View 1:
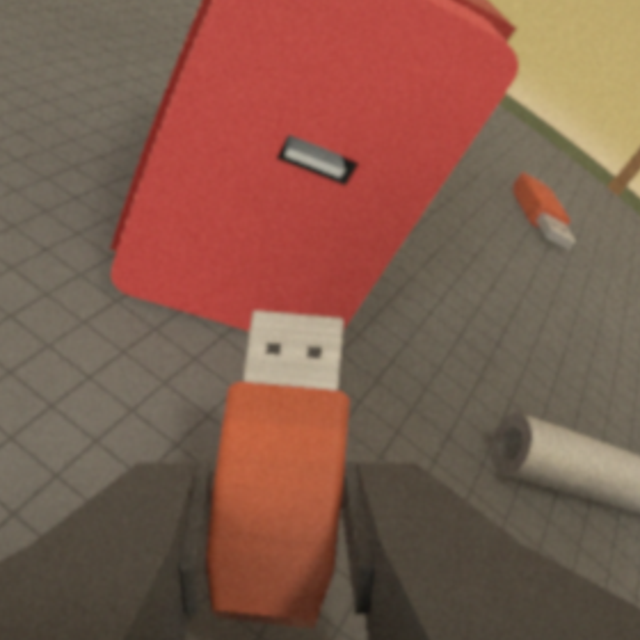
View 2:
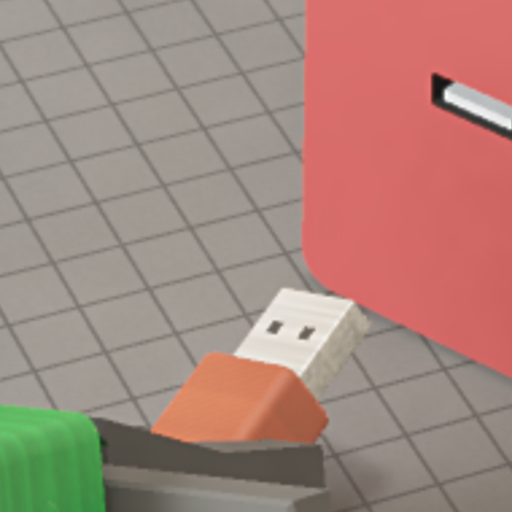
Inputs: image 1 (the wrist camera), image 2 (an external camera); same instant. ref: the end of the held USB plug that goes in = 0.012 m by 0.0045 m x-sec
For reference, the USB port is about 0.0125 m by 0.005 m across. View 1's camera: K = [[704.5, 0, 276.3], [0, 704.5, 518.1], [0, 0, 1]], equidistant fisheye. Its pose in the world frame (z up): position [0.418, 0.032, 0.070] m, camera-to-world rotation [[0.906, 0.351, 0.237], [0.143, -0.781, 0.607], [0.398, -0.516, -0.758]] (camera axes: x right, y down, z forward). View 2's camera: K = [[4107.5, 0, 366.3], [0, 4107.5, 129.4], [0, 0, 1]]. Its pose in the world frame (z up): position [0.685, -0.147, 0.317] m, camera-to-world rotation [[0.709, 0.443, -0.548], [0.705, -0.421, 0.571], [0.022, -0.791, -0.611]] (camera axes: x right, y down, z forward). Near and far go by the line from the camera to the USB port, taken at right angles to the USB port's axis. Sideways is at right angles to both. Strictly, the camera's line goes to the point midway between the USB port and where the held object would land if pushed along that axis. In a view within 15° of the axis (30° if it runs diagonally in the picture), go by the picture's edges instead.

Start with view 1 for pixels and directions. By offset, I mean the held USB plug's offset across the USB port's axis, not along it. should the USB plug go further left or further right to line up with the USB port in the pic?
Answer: further right
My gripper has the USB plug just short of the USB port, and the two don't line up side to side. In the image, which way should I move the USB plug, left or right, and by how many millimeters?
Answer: Right, 4.4 mm
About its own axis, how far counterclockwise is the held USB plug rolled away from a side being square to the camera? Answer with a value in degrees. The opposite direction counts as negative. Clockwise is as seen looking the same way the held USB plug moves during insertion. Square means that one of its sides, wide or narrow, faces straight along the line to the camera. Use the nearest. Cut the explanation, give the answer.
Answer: 3
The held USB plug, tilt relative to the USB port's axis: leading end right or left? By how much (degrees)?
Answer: right, 8°
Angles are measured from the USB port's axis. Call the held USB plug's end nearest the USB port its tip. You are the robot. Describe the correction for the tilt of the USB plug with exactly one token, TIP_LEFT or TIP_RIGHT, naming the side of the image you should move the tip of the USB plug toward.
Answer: TIP_LEFT
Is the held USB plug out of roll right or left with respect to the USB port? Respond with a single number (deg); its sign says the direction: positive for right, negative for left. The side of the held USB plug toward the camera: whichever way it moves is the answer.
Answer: -23
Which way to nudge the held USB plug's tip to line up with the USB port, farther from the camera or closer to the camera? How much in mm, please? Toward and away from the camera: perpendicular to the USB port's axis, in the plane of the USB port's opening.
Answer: closer, 9.4 mm
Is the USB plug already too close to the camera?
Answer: No
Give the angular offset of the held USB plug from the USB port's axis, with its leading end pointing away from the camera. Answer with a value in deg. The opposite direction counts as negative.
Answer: -18
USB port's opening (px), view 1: [317, 160]
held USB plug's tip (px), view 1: [298, 322]
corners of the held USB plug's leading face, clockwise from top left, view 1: [253, 310], [343, 317], [341, 335], [254, 327]
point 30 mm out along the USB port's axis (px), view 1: [328, 266]
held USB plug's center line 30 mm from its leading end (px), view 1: [273, 537]
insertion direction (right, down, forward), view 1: [0.00, -0.83, 0.56]
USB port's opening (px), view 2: [474, 107]
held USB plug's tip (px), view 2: [327, 305]
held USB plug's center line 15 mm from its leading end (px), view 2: [255, 405]
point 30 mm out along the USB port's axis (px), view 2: [323, 235]
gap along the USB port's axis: 29.7 mm
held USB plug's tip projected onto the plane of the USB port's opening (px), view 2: [475, 177]
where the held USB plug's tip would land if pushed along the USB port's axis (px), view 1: [294, 210]
